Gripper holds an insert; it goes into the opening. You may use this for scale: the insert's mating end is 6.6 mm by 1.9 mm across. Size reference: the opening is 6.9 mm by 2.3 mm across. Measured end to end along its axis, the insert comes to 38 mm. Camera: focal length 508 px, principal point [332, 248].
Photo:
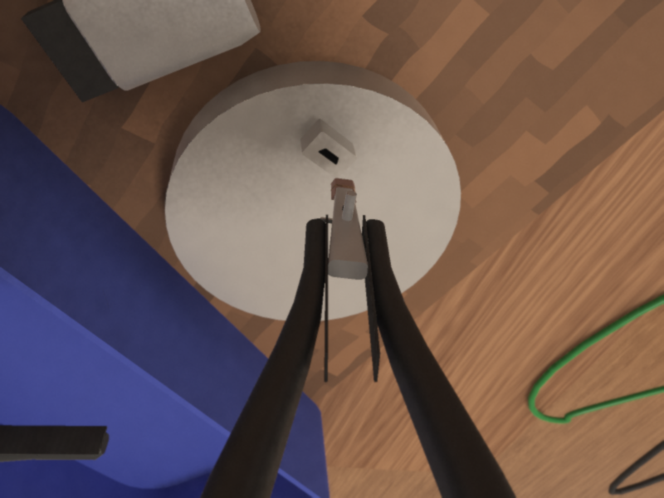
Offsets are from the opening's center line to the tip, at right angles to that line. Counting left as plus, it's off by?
-2 mm
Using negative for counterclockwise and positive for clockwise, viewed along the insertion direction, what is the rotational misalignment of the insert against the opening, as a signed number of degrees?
-33°
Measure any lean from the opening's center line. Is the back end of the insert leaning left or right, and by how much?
Left, 5°
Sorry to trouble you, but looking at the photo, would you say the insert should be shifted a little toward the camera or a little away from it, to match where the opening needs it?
toward
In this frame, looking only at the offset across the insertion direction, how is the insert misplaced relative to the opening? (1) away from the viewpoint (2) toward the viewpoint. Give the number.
1
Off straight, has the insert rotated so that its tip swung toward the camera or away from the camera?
Away from the camera
